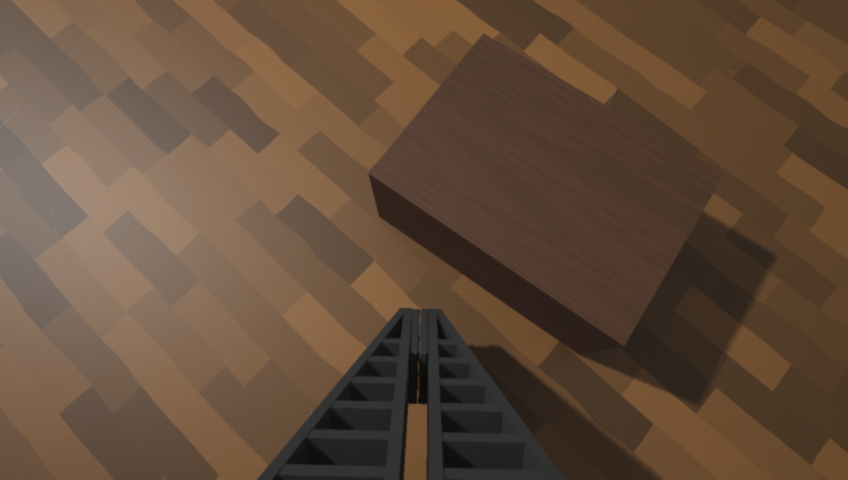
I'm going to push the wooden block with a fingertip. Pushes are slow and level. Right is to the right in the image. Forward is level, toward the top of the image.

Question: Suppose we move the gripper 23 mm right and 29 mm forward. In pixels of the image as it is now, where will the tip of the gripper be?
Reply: (499, 231)

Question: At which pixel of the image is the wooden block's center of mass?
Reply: (532, 197)

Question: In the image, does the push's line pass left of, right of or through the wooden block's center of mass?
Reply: Through it

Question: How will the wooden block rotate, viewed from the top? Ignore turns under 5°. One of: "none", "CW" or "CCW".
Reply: none
